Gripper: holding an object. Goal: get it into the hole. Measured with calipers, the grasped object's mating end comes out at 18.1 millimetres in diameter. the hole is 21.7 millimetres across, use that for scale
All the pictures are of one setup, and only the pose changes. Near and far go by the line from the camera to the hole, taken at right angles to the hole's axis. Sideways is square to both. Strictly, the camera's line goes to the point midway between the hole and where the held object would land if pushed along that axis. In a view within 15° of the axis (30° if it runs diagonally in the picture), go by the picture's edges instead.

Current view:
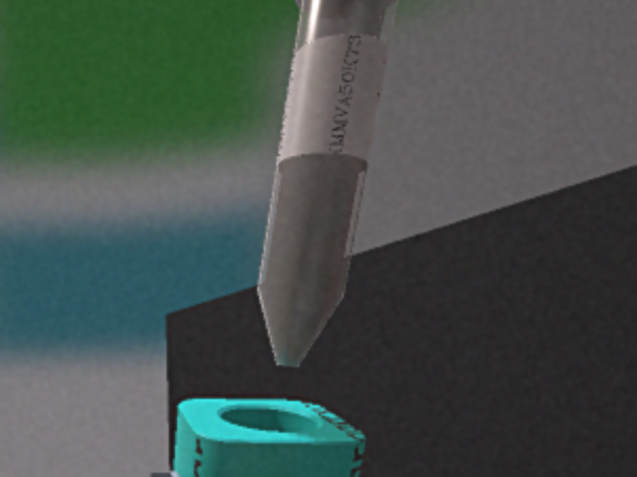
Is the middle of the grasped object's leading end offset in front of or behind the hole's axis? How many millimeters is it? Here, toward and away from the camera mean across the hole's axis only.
2.9 mm behind
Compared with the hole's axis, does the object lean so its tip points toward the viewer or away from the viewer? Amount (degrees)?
9° toward
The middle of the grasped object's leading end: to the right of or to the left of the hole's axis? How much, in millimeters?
2.6 mm right

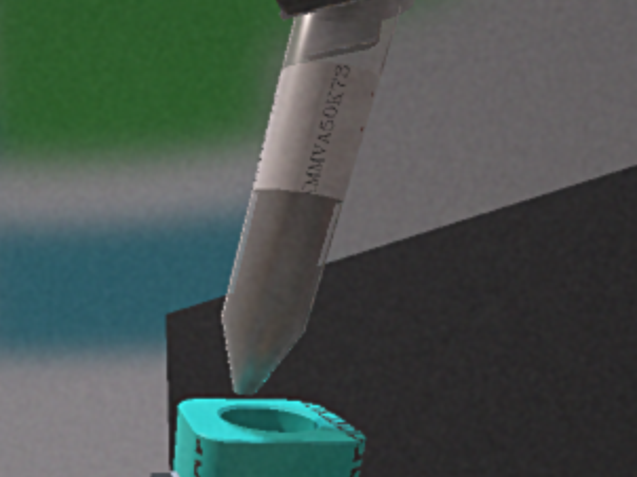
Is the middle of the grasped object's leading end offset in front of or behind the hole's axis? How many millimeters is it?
0.5 mm behind
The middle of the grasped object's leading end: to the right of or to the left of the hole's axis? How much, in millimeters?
6.1 mm left
